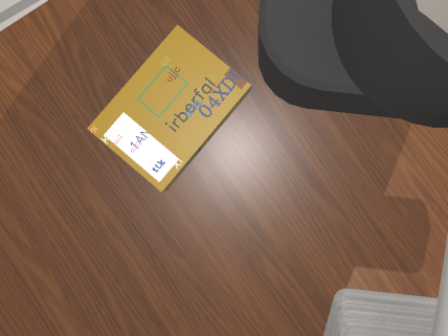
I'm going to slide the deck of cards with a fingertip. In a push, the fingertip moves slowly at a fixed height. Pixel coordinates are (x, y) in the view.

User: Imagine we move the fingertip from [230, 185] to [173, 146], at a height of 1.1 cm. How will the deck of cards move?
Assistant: It slides, and turns clockwise by about 20° (seen from above).
